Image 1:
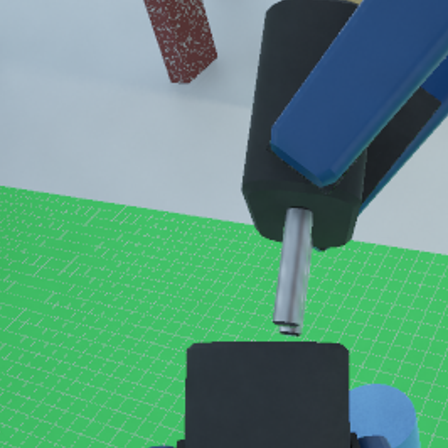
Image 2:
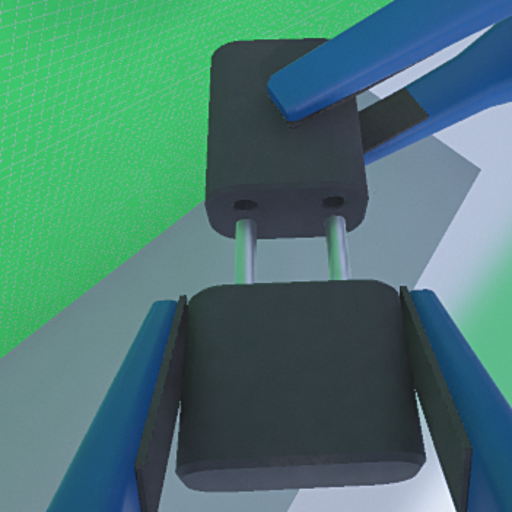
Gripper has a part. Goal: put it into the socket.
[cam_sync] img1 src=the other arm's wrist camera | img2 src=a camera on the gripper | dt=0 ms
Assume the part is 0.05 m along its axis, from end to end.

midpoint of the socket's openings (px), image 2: (289, 204)
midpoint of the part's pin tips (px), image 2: (290, 220)
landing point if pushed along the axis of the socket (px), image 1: (287, 347)
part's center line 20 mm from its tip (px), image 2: (294, 307)
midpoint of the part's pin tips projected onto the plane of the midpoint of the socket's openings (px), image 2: (289, 209)
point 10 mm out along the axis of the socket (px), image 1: (300, 289)
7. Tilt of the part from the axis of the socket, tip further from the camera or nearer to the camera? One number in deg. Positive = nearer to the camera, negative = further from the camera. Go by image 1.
0
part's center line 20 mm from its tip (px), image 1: (302, 217)
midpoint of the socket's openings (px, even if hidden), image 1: (300, 347)
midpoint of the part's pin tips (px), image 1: (287, 331)
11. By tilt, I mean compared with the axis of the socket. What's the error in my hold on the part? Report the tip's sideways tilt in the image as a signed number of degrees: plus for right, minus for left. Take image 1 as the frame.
-7°
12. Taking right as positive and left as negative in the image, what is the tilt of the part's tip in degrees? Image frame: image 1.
-7°
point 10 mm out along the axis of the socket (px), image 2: (291, 247)
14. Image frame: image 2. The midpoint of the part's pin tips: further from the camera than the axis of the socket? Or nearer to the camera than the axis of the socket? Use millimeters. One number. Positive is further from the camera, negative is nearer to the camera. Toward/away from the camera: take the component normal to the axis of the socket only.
2.1
